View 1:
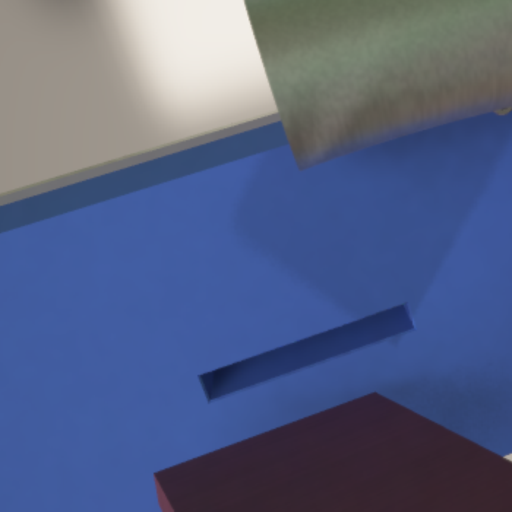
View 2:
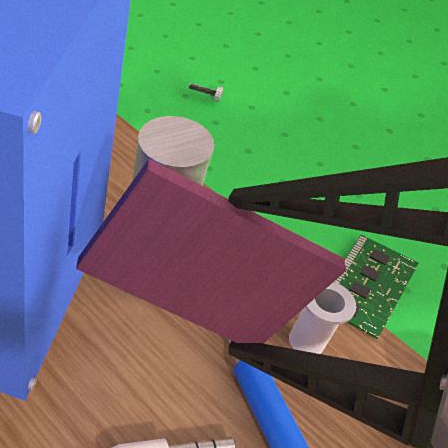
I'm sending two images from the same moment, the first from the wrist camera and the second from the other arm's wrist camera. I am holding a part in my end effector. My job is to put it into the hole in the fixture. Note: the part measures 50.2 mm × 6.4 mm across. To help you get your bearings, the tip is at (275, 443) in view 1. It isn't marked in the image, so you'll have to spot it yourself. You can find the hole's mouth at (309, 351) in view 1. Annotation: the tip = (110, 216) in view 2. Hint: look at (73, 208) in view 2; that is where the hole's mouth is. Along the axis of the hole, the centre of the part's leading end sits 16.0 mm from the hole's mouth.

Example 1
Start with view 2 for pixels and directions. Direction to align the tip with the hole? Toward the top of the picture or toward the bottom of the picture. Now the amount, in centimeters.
0.08 cm down
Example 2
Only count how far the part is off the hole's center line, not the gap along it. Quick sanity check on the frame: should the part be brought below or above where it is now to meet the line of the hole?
Below
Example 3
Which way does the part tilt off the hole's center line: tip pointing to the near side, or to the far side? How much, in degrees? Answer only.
22° to the near side
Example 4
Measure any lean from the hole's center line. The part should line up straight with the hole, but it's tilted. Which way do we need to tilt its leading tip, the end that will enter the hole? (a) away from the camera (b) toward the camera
a
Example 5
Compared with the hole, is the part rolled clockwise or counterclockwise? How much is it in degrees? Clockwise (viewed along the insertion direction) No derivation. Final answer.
11° clockwise
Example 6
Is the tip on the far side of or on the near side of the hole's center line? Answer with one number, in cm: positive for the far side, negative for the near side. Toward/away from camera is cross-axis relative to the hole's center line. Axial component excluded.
-1.50
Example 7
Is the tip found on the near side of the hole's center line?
Yes
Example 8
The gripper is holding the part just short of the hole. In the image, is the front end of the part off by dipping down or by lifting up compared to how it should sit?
up
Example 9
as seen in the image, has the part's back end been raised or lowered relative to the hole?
it's been lowered.
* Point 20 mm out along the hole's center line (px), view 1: (315, 397)
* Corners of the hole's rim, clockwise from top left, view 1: (199, 376), (407, 303), (414, 329), (210, 401)
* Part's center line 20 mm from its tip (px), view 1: (311, 474)
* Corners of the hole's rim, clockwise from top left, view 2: (81, 150), (73, 246), (67, 259), (74, 163)
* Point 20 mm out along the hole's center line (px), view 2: (125, 224)
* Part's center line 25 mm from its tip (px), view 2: (172, 247)
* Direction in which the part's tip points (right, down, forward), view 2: [-0.89, -0.41, -0.21]
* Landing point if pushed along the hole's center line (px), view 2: (66, 203)
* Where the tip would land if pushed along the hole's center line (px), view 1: (274, 402)
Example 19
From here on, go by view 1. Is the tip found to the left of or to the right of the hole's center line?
Left
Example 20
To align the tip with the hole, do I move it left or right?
Right
